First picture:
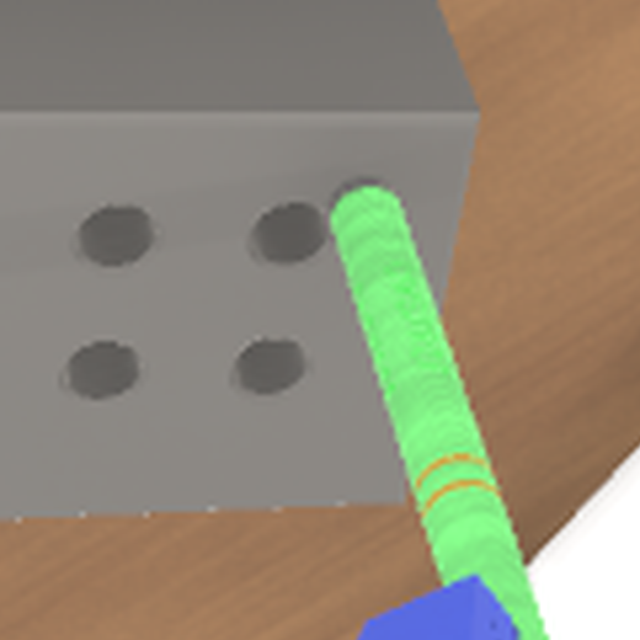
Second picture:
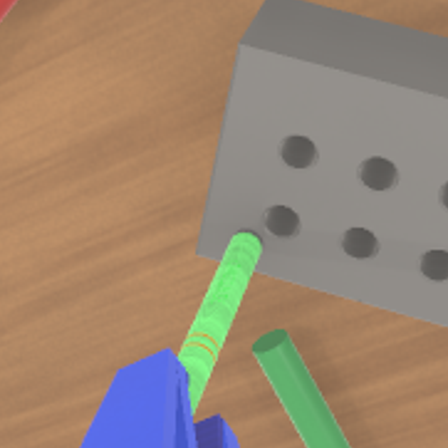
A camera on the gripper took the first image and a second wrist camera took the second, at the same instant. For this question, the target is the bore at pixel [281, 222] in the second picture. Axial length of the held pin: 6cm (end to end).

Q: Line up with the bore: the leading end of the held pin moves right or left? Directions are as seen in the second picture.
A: Right
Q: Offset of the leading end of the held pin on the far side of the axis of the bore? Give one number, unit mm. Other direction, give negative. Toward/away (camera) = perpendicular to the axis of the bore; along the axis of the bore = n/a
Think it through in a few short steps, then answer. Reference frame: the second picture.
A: The second picture: tip at [247, 242], bore at [281, 222]
The first picture: tip at [362, 205], bore at [291, 237]
Let g be the gap along the axis, d the offset away from the second picture's camera, and s the offset to the right in the second picture
s ≈ -3.0 mm
In the second picture it looks 4.1 mm out along the axis: 0.51 g + 0.86 d + 0.02 s = 4.1
In the first picture it looks -0.7 mm out along the axis: 0.64 g - 0.68 d - 0.35 s = -0.7
Solving: g = 1.5 mm, d = 4.0 mm
=> 4.0
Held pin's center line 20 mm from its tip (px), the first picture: [435, 428]
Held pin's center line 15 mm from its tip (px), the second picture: [220, 303]
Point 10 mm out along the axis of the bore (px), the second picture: [265, 260]
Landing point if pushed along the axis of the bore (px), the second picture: [249, 237]
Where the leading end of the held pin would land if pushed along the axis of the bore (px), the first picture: [358, 190]
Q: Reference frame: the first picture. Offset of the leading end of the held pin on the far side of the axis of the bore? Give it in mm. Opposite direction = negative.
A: -2.0
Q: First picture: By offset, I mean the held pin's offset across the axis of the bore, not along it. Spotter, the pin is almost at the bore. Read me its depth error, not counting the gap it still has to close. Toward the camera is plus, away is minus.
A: +2.0 mm
